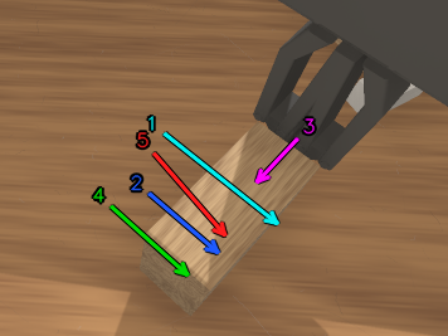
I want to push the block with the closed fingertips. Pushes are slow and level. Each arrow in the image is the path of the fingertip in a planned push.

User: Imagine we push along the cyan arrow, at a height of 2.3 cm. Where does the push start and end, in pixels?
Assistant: From (165, 134) to (276, 222)

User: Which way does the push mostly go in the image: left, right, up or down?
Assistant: right

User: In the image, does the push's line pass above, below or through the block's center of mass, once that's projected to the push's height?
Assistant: Above it

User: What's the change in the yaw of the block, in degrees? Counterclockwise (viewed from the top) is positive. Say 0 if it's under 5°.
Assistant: -53
